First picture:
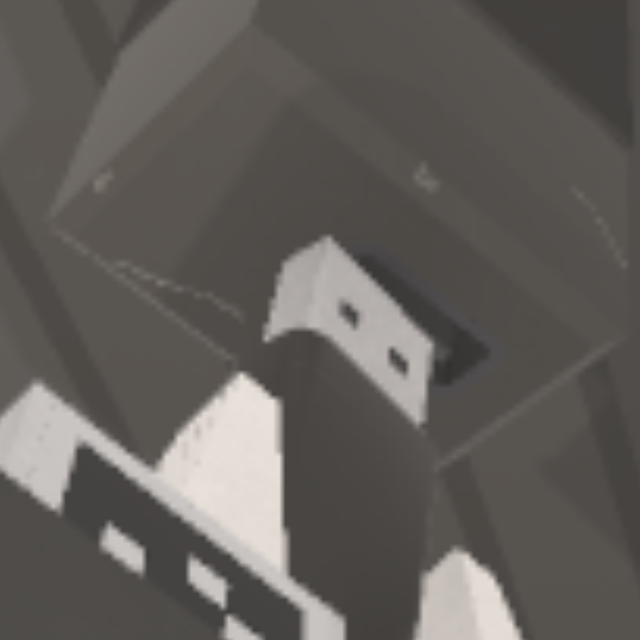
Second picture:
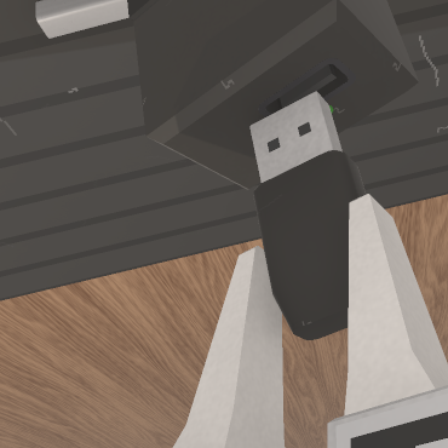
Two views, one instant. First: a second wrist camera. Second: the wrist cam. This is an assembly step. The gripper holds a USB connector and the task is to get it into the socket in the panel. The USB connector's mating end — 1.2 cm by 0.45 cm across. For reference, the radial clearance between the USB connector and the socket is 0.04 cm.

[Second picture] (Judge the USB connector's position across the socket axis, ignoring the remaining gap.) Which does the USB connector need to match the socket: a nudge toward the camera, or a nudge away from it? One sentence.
It needs a nudge toward the camera.
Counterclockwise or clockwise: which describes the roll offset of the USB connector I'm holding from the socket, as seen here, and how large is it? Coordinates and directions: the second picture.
Clockwise, 8°.
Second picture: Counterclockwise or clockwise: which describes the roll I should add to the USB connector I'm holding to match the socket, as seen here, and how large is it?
Counterclockwise, 8°.
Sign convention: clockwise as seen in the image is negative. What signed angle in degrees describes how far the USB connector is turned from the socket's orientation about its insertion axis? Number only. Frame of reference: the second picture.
-8
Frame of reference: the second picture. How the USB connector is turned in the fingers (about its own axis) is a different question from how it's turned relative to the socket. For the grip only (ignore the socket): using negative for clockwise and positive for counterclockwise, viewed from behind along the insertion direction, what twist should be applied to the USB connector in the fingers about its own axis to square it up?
8°
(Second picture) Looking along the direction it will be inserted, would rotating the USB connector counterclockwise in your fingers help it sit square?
Yes
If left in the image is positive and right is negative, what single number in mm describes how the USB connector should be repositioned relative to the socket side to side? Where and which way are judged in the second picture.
-3.4 mm
